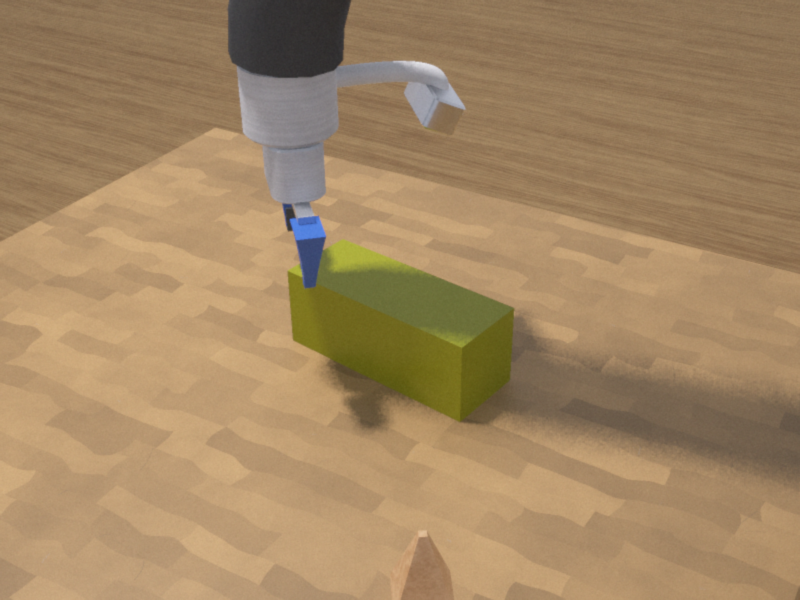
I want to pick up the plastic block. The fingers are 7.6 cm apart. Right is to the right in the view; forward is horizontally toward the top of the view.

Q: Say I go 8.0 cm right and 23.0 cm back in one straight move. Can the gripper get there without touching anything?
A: Yes.
